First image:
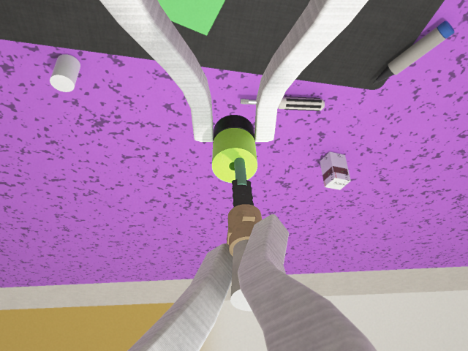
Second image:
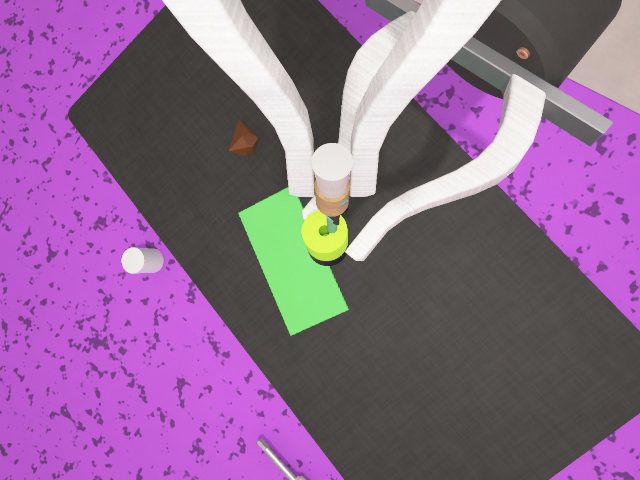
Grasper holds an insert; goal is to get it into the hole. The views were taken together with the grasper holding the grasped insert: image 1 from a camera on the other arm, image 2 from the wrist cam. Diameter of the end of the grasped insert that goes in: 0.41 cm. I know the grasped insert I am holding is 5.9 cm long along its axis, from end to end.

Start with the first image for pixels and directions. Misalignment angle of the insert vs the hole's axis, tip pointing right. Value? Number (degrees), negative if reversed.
-2
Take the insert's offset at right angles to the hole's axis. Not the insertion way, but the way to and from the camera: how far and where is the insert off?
2.5 mm too close to the camera
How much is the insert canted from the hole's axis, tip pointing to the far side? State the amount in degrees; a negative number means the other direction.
3
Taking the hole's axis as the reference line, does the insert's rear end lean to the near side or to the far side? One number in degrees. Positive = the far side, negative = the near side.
-3
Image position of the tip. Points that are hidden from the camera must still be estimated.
x=239, y=161
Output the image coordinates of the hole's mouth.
x=234, y=166
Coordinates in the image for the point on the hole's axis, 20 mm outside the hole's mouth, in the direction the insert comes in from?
x=235, y=203
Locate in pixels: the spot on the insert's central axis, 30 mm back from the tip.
x=244, y=217
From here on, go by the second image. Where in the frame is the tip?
x=332, y=228
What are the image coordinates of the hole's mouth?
x=324, y=230
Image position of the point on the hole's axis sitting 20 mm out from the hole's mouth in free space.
x=320, y=214
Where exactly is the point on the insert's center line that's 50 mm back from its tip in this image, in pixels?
x=332, y=175
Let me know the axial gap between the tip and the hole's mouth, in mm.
0.3 mm
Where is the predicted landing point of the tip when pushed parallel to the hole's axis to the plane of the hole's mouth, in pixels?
x=332, y=228
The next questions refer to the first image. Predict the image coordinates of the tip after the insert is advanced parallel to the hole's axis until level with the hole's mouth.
x=239, y=161
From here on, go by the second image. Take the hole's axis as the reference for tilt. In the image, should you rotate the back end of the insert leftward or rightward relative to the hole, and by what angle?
Leftward, 3°
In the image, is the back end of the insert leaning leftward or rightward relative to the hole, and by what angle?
Rightward, 3°
